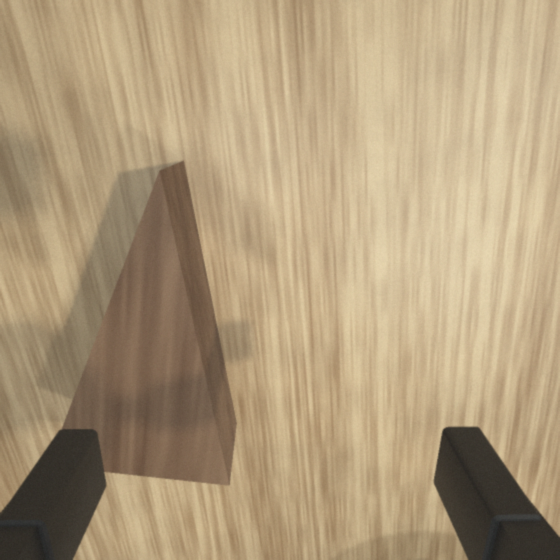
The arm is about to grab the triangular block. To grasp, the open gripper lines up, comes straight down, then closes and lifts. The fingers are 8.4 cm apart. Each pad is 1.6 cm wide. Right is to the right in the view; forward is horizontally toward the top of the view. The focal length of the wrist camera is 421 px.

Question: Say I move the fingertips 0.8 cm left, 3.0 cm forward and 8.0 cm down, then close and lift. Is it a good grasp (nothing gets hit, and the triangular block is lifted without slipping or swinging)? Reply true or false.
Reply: false
